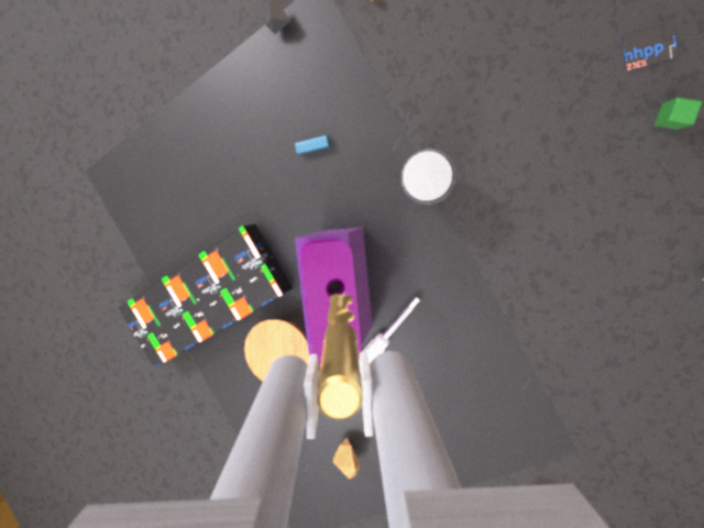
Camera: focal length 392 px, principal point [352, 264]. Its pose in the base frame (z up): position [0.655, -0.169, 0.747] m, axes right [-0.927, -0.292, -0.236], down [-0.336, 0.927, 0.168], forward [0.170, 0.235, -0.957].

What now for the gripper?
Swing the held drill bit's rear end 7.9 degrees right, pivoting on its leading end. Shift the held drill bit 5 mm right and 7 mm down in the image. Then guide it straight in.

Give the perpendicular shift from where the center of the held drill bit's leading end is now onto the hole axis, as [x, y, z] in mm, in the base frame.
[-6.5, 5.1, -1.7]

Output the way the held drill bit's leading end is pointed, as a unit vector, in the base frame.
[0.24, 0.10, -0.97]

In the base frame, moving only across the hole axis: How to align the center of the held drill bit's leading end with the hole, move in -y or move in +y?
+y

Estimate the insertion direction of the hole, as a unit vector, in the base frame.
[0.36, 0.15, -0.92]

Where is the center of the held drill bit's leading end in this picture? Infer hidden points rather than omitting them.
[341, 299]

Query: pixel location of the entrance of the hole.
[336, 288]

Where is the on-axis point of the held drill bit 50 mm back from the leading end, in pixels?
[341, 327]

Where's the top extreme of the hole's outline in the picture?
[336, 279]

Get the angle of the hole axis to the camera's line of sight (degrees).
13.2 degrees

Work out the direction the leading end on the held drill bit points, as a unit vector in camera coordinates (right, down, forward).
[-0.02, -0.15, 0.99]

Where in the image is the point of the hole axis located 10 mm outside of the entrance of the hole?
[338, 291]

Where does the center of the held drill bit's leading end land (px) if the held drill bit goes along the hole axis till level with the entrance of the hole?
[329, 279]

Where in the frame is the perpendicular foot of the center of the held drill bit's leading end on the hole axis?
[350, 311]

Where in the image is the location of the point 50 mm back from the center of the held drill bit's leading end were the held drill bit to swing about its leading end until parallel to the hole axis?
[357, 325]
